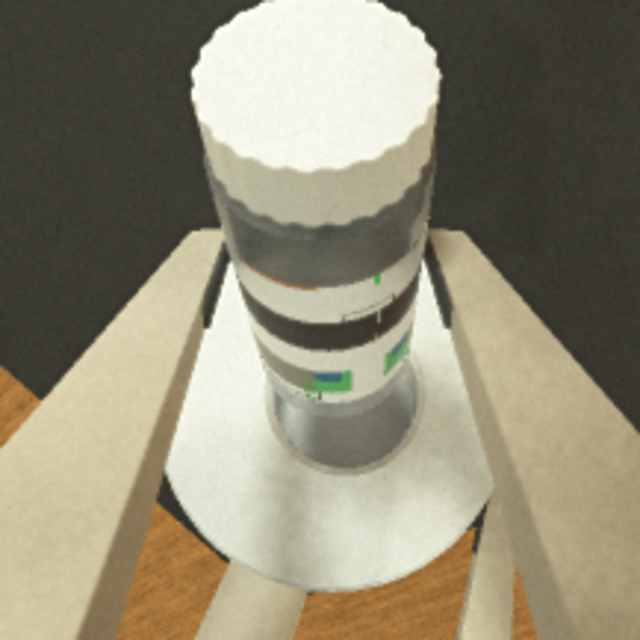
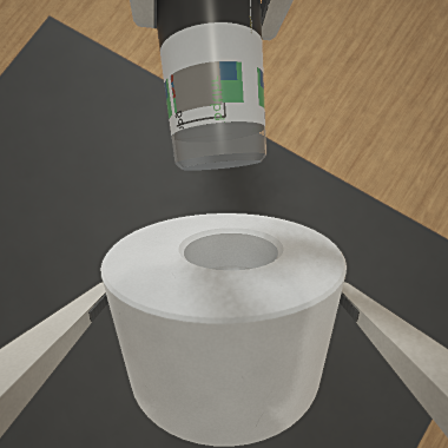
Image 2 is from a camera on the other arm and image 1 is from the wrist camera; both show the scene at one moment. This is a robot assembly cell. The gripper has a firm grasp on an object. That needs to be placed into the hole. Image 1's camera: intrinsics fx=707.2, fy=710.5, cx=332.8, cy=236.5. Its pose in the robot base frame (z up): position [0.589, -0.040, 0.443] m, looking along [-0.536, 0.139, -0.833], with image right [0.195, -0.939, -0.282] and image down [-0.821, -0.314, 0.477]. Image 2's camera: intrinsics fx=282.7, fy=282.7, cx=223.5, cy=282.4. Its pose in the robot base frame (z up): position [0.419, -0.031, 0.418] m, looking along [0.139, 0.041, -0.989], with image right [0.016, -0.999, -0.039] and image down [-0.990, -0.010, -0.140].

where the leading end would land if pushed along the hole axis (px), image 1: [337, 369]
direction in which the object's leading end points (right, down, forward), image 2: [0.09, 0.95, 0.31]
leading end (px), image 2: [221, 165]
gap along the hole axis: 31.4 mm
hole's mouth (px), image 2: [230, 245]
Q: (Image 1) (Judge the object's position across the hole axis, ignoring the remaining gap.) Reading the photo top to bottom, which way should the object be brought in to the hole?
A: Toward the bottom
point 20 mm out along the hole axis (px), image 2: [230, 198]
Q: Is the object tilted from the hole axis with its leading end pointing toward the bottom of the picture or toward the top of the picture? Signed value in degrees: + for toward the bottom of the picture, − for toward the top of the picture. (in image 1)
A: +14
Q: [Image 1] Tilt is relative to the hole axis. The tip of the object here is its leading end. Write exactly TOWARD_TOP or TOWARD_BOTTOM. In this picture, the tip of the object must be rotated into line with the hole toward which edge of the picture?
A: TOWARD_TOP
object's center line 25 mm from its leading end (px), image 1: [331, 296]
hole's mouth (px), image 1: [344, 390]
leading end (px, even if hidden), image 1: [335, 347]
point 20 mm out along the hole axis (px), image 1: [343, 379]
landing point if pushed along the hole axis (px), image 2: [222, 241]
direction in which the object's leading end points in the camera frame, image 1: [0.03, 0.55, 0.83]
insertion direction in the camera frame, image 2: [0.01, 0.86, 0.51]
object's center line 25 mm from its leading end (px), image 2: [214, 90]
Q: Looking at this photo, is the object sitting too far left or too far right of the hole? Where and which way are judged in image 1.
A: It's sitting too far left.
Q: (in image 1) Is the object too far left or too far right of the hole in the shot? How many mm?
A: Left, 2.0 mm
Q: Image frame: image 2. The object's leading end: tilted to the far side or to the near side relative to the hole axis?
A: near side
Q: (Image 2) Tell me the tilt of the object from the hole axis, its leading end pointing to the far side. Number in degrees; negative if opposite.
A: -13
